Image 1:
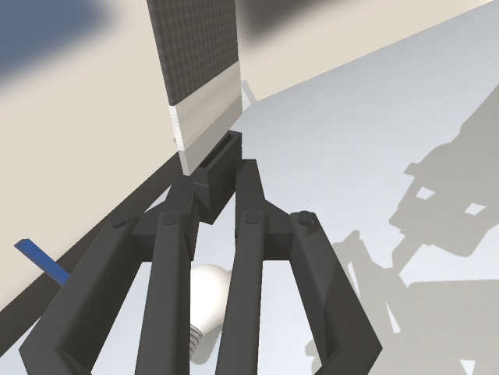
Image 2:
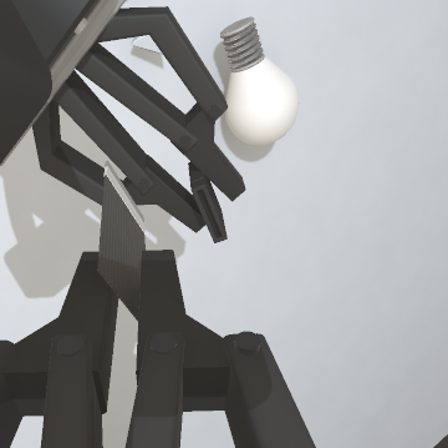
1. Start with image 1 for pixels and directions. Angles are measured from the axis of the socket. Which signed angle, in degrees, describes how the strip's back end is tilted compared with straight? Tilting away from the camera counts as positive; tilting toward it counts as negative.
+1.9°
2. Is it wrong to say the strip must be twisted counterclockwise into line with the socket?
Yes
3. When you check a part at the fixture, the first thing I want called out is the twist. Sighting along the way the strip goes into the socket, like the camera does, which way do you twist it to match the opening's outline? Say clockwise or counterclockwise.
clockwise
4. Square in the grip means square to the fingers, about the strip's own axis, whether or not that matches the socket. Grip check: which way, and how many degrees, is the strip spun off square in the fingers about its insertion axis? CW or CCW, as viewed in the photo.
CCW 25.8°
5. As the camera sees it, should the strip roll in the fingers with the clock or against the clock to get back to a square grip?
with the clock
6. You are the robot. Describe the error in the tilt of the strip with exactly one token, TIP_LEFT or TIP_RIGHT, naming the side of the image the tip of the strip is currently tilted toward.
TIP_RIGHT
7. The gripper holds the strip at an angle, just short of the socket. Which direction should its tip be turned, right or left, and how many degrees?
Left, 3.3 degrees
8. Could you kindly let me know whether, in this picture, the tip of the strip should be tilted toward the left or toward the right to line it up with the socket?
The tip should be tilted toward the left.
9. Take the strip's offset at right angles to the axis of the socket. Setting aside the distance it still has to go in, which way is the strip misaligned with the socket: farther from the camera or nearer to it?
Nearer
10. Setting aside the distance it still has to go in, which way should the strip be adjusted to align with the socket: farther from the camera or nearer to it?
Farther
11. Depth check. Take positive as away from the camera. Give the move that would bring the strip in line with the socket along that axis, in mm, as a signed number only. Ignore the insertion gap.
+39.4
